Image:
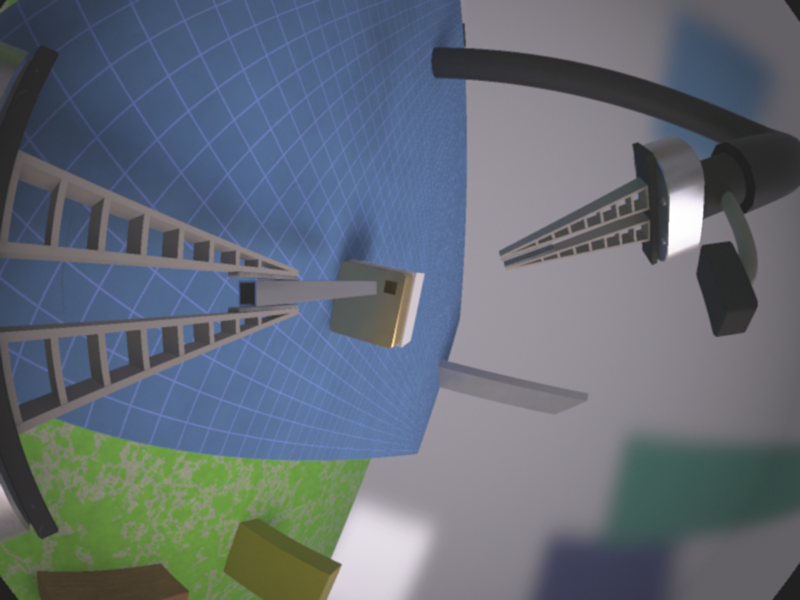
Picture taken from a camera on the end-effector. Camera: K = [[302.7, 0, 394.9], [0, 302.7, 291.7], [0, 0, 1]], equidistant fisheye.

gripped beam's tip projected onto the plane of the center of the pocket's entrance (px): (387, 286)

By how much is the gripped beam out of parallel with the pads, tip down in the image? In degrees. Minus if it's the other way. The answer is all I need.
-1.7
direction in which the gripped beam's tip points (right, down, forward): [0.29, -0.03, 0.96]

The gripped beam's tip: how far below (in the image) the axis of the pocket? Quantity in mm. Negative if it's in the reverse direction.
-0.9
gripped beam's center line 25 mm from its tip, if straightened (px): (356, 288)
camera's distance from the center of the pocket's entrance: 26.2 cm

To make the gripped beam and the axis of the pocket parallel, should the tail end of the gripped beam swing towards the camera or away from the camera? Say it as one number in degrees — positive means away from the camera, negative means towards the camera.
+1.1

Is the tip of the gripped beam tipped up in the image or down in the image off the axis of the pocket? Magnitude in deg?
0.4 degrees down

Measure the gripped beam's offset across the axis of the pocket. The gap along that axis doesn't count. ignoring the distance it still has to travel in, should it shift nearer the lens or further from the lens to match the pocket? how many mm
nearer the lens, 2.8 mm

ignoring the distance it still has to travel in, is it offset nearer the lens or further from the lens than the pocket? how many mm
further from the lens, 2.8 mm
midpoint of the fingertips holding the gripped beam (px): (292, 292)
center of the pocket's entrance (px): (390, 287)

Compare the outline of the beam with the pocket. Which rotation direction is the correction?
Clockwise
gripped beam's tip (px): (370, 287)
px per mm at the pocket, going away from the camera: 1.1
